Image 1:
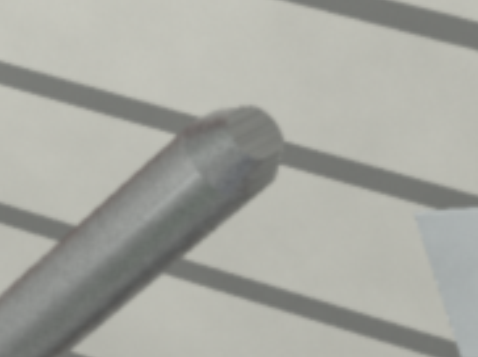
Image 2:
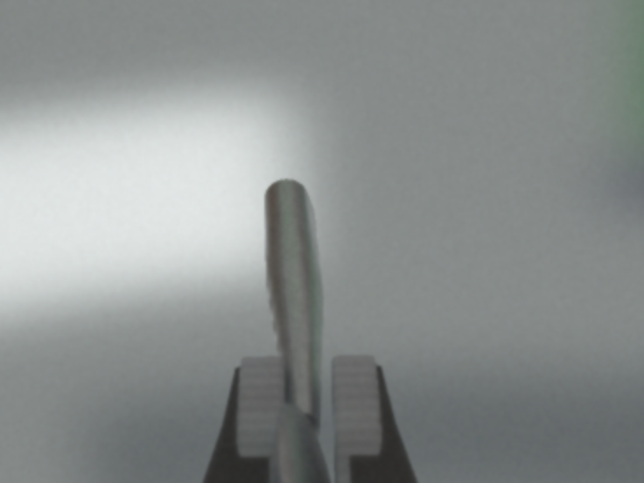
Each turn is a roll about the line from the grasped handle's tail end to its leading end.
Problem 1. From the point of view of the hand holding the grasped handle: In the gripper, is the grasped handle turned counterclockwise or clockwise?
counterclockwise

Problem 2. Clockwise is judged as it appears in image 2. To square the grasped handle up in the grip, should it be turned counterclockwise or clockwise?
clockwise

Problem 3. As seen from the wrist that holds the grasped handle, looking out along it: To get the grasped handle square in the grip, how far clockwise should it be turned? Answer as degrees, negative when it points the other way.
18
